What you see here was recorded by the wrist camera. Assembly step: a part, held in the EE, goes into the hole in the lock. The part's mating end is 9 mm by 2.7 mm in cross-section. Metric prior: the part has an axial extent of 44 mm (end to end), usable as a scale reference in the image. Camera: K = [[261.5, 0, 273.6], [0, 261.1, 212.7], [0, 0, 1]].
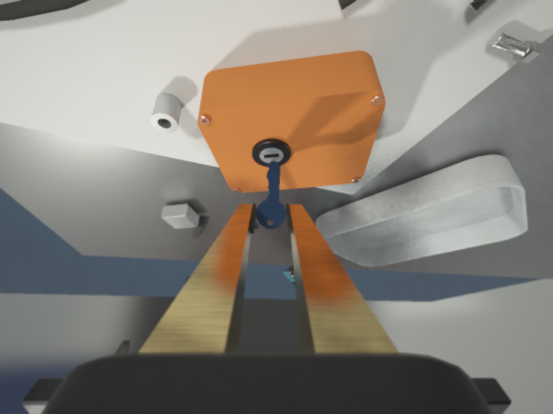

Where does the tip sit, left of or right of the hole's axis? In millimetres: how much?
right, 1.4 mm

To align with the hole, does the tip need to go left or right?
left

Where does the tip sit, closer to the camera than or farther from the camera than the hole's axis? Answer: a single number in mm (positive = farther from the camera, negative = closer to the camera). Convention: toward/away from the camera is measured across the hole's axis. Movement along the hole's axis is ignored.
3.9

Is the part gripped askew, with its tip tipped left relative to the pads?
no

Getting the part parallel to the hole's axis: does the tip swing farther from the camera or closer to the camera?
farther

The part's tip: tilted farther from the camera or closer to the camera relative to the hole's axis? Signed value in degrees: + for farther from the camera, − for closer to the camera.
-12.7

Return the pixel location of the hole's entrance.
(271, 155)

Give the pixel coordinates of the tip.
(273, 161)

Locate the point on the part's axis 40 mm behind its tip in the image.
(270, 222)

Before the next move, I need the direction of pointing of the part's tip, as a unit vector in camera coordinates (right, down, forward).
[0.05, -0.97, 0.25]

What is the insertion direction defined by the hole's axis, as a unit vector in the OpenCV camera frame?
[-0.02, -0.89, 0.46]

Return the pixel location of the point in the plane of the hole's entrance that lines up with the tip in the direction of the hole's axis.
(273, 159)

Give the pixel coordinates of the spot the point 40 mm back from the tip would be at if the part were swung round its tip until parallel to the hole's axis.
(275, 217)
